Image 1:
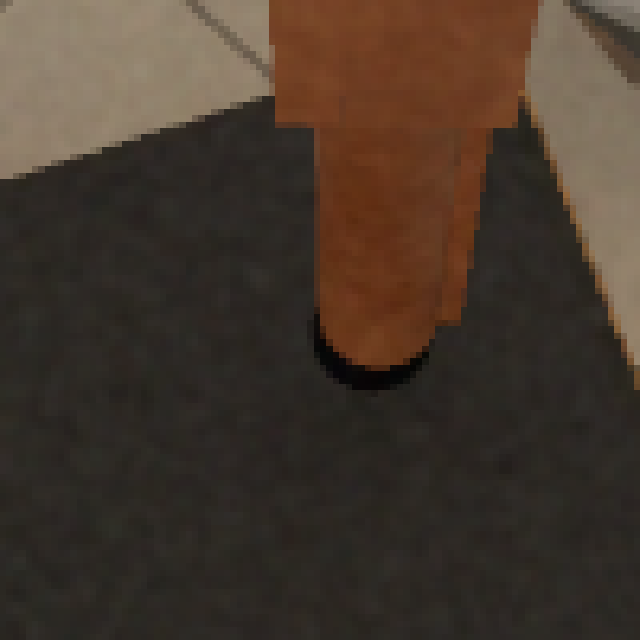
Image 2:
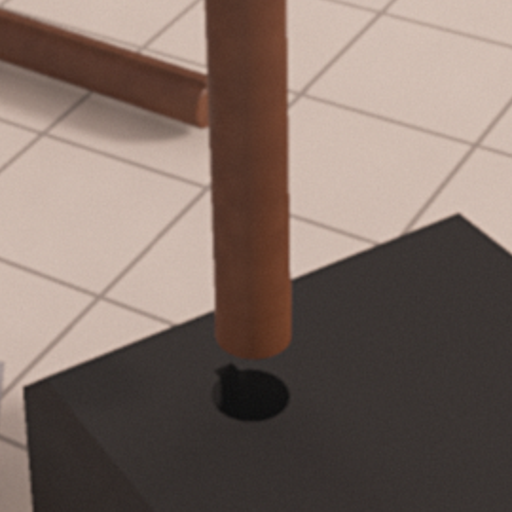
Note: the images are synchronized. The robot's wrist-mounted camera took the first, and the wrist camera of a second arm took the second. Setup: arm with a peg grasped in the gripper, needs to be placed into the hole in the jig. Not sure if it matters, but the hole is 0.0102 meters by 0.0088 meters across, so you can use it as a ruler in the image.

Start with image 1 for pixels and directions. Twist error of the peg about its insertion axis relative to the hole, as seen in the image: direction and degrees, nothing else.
clockwise 19°

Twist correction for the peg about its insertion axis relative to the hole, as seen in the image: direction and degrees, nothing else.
counterclockwise 19°

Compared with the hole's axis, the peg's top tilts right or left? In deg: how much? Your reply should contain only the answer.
1 deg right
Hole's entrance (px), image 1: [372, 331]
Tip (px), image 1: [379, 308]
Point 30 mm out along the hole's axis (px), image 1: [368, 198]
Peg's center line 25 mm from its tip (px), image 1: [385, 190]
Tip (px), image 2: [253, 337]
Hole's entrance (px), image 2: [250, 395]
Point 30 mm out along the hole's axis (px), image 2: [248, 174]
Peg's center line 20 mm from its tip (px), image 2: [249, 186]
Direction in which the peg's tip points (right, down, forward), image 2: [0.07, 0.89, 0.45]
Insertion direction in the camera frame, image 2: [0.06, 0.88, 0.46]
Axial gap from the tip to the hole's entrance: 7.7 mm
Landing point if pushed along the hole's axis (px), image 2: [253, 391]
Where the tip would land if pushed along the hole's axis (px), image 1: [379, 338]

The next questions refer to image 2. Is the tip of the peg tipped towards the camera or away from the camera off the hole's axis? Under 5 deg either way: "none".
none

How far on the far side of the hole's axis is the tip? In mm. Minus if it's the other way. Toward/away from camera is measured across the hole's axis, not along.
+0.7

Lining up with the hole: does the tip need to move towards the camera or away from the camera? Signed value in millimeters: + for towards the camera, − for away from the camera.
+0.7
